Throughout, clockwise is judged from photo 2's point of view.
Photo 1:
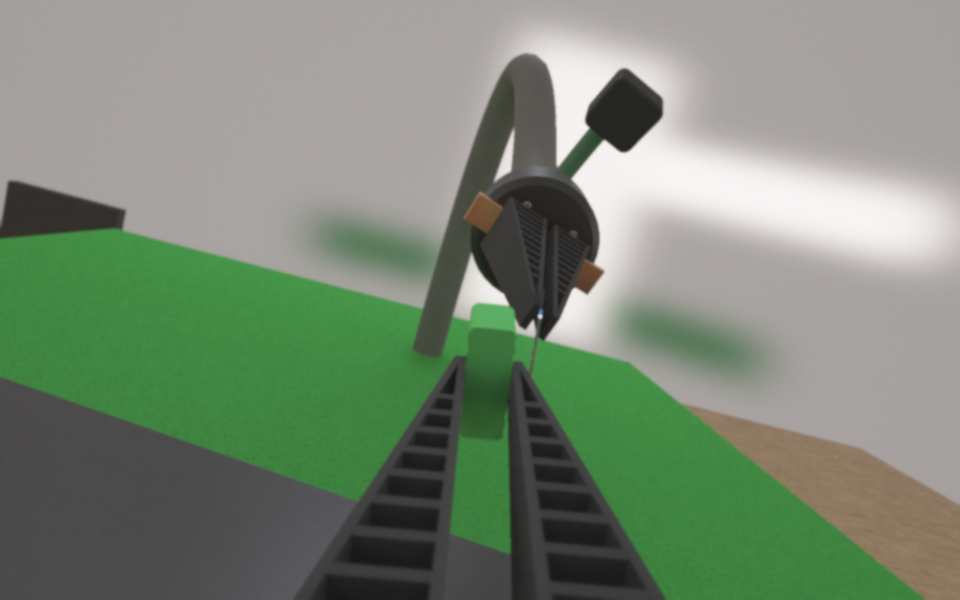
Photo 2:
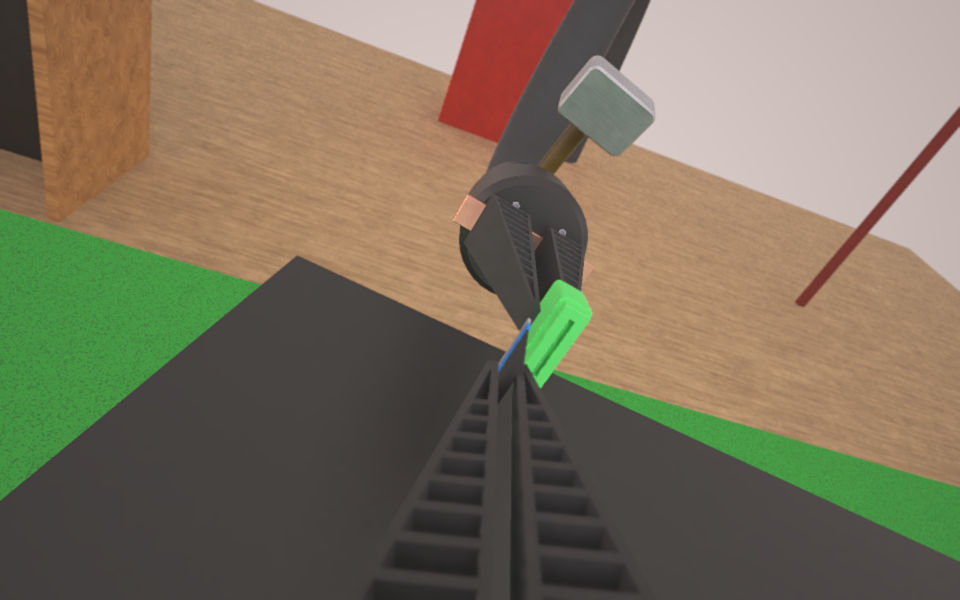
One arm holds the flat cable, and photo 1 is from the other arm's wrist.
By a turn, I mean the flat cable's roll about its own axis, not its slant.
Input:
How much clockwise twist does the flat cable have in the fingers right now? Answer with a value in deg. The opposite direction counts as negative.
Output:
+24
